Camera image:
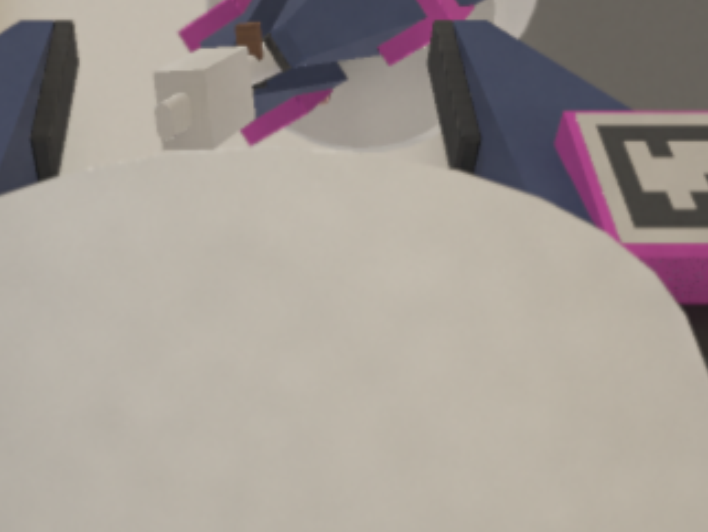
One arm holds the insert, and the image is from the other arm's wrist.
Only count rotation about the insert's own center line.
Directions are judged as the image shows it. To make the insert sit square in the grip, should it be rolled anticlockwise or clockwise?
Anticlockwise
